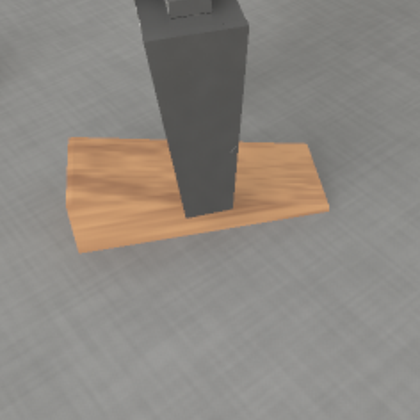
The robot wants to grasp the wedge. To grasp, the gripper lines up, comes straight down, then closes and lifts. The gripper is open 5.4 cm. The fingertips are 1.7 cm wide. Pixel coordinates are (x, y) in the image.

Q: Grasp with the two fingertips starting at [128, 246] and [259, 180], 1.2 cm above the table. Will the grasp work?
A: No
